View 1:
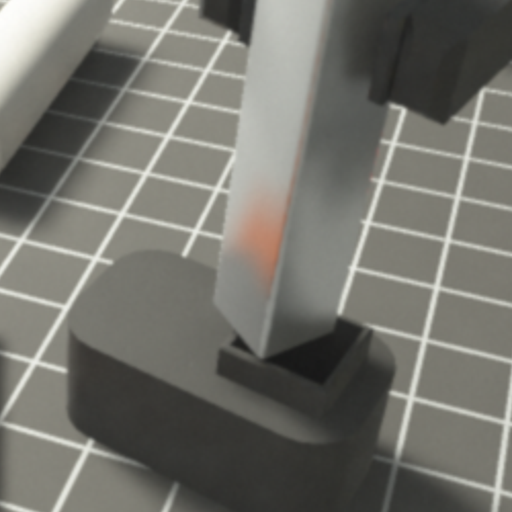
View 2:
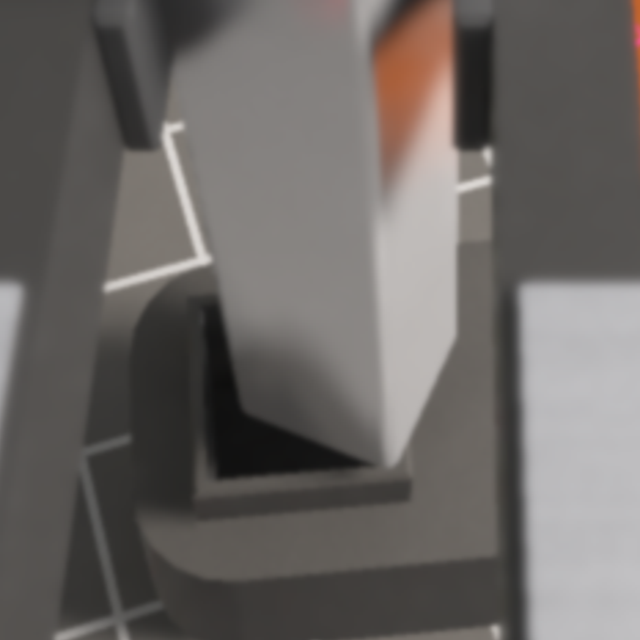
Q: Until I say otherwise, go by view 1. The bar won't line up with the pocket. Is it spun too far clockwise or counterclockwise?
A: It's spun 29° too far clockwise.

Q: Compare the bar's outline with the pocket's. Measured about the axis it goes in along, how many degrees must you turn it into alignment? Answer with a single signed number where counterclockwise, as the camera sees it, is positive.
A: +29 degrees

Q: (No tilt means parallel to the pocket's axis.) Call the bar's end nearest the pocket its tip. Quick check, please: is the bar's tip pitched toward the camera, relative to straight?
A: No

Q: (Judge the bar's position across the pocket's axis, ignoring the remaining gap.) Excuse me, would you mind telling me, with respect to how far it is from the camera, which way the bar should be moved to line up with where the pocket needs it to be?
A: Nearer the camera

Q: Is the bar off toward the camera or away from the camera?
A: away from the camera

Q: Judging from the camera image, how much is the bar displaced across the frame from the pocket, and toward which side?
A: 4.5 mm toward the left

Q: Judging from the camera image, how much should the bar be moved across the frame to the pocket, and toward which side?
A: 4.5 mm toward the right

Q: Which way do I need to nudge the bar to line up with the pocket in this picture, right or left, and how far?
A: Right, 4.5 mm

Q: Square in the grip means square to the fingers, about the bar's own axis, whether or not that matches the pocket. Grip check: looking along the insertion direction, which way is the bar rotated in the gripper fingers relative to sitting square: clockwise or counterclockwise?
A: Clockwise

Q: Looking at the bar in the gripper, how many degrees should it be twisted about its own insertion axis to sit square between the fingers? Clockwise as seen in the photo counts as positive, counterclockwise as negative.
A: -23°
